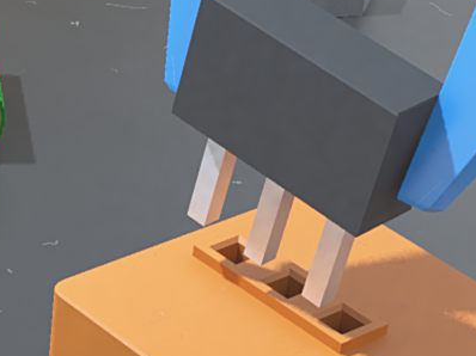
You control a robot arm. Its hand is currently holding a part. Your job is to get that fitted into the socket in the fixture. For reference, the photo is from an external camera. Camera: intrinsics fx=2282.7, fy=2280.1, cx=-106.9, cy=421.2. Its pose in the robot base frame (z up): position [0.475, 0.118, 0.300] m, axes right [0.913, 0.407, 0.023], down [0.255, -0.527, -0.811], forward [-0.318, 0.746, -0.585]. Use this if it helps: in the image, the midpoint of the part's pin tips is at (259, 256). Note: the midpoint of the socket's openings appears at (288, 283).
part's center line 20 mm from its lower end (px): (292, 150)
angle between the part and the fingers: 27°
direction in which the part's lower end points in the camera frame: [-0.14, 0.75, 0.65]
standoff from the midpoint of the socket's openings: 5.3 mm
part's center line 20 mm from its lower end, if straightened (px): (275, 143)
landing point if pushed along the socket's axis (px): (255, 285)
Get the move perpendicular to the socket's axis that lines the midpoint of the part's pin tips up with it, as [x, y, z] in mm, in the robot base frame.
[4.6, 2.8, 0.0]
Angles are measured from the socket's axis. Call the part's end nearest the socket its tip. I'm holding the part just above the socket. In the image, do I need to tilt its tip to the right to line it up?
Yes
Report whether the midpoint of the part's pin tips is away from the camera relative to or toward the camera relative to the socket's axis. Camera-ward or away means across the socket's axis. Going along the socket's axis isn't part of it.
toward
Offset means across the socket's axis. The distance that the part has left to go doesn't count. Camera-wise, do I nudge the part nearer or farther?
farther
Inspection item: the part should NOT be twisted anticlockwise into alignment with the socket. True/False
True
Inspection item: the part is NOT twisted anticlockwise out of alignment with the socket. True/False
False
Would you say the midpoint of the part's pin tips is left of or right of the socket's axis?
left
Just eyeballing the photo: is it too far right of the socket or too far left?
It's too far left.
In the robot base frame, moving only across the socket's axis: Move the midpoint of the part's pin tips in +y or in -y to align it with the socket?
+y
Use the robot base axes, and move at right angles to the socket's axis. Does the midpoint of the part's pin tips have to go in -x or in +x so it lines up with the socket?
+x
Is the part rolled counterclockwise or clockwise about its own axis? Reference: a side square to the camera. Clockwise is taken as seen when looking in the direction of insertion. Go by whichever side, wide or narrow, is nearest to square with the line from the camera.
clockwise
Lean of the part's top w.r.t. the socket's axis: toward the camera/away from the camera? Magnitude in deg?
4° toward
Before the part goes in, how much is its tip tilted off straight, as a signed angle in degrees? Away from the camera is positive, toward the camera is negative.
+4°
